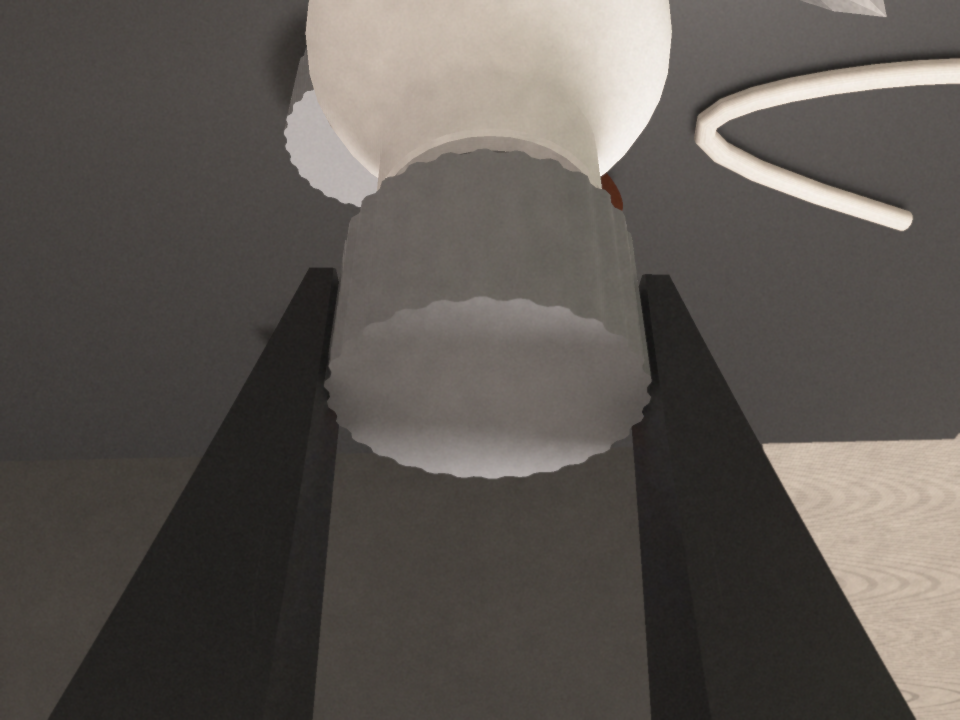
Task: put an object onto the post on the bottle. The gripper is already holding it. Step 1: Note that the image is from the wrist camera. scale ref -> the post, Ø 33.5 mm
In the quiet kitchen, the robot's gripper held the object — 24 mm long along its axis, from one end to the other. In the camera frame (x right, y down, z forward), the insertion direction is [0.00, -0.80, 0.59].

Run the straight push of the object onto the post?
Yes. It's lined up and straight, so slide it straight on.
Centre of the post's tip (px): (489, 225)
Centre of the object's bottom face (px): (488, 262)
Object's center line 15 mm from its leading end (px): (487, 347)
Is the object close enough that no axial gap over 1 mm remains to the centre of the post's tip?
No
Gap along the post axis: 0.73 cm
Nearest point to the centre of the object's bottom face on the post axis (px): (489, 261)
